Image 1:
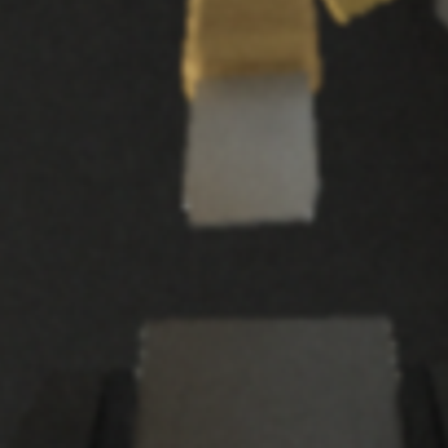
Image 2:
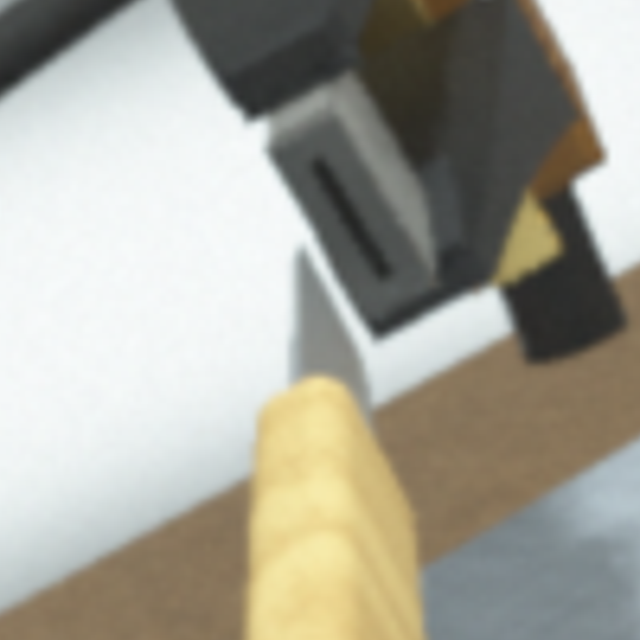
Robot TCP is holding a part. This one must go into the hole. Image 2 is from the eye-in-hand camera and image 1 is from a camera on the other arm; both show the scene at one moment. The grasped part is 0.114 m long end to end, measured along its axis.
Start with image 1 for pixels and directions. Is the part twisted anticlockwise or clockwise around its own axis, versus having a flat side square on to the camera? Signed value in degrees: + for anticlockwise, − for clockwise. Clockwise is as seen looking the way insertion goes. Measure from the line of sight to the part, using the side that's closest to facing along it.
-4.7
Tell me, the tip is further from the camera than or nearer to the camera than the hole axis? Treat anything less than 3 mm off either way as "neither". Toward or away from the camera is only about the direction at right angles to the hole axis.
neither
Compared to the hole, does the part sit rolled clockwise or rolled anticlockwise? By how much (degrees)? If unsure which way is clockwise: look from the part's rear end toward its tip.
Clockwise, 3.6°
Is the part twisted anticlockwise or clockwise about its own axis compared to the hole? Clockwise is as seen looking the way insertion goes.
Clockwise
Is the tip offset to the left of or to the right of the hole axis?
Left
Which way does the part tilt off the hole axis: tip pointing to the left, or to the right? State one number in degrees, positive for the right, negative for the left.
0.0
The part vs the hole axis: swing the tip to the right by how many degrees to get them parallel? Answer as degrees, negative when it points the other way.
0.0
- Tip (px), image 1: (251, 220)
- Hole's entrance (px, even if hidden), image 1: (267, 359)
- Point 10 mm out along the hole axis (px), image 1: (266, 307)
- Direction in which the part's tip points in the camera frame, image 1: [0.02, 0.38, -0.92]
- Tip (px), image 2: (330, 296)
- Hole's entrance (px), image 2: (351, 219)
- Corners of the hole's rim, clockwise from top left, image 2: (307, 163), (323, 154), (394, 274), (378, 282)
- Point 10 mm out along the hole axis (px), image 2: (352, 249)
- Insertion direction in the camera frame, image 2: [-0.02, -0.38, 0.93]
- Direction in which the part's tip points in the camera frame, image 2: [-0.02, -0.38, 0.93]
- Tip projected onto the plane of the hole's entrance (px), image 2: (327, 215)
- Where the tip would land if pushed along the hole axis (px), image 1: (250, 341)
